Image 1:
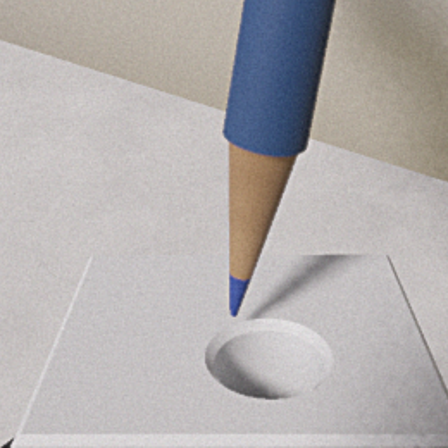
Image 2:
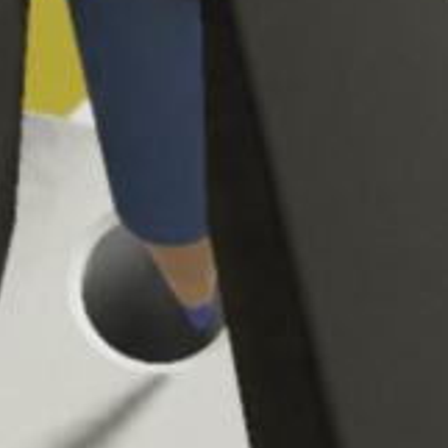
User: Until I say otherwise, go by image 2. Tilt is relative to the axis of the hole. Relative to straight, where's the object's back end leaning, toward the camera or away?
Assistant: It's leaning away from the camera.

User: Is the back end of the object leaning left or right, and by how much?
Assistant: Left, 9°

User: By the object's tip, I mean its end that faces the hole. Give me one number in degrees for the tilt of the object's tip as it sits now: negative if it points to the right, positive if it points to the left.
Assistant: -9°

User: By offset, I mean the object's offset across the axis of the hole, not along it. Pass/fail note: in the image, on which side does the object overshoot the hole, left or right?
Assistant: Right

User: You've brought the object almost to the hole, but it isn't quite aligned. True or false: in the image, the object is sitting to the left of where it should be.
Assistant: False

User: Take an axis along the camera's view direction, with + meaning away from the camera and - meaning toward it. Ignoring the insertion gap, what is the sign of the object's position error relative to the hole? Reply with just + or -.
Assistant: -

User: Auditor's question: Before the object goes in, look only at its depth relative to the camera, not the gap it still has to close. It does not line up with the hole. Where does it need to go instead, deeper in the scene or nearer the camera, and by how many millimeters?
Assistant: Deeper in the scene, 3.5 mm
